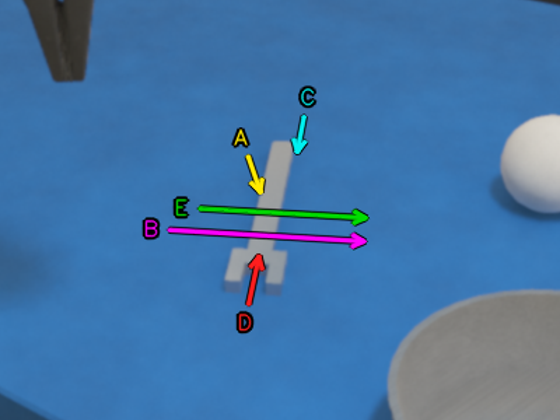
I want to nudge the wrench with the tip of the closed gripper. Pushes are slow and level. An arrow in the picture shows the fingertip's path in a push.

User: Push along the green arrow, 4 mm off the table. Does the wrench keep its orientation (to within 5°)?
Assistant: No.
